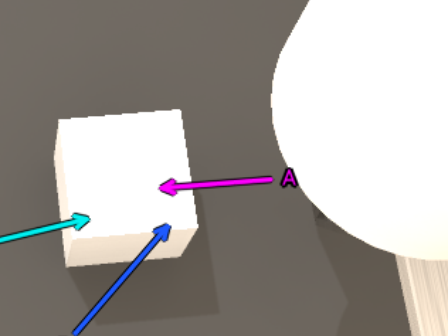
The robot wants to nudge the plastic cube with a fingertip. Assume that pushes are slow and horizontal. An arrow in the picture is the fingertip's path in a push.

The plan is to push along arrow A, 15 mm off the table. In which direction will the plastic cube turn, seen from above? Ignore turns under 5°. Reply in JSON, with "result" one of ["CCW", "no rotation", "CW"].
{"result": "no rotation"}
